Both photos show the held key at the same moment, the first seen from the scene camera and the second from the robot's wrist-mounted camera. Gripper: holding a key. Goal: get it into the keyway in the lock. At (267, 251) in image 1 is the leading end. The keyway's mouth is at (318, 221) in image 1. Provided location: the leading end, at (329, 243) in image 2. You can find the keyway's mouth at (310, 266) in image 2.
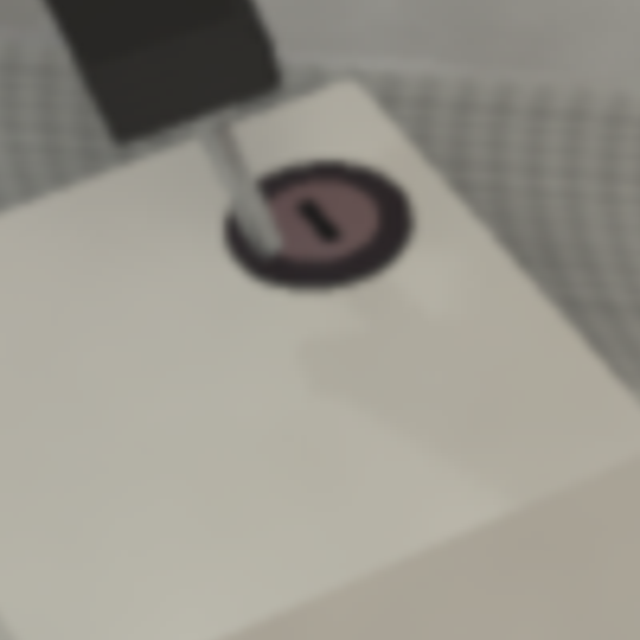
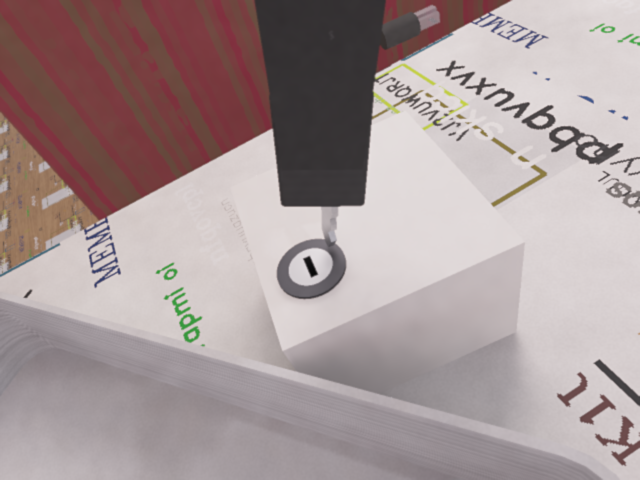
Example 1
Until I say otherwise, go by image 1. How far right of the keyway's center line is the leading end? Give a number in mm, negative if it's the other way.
-6.3
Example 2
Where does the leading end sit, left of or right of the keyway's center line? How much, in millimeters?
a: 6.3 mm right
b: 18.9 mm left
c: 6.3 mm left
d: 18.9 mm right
c
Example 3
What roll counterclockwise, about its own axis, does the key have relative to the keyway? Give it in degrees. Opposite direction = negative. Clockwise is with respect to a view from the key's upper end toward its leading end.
3
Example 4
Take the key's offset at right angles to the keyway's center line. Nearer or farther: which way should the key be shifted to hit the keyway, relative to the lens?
Farther
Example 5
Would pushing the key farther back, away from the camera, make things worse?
No
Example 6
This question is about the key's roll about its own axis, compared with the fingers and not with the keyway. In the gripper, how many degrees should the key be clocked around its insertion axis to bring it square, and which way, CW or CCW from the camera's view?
22° CW
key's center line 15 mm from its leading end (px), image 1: (225, 159)
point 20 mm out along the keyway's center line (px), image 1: (305, 90)
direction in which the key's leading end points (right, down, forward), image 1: [0.22, 0.74, 0.64]
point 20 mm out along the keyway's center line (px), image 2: (291, 224)
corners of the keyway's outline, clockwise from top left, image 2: (302, 258), (310, 255), (318, 274), (310, 278)
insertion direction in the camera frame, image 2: [0.26, 0.63, 0.73]
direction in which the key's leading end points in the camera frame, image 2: [0.02, 0.63, 0.77]
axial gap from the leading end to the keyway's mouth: 2.0 mm
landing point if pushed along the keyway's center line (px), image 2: (331, 247)
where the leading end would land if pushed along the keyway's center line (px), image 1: (269, 264)
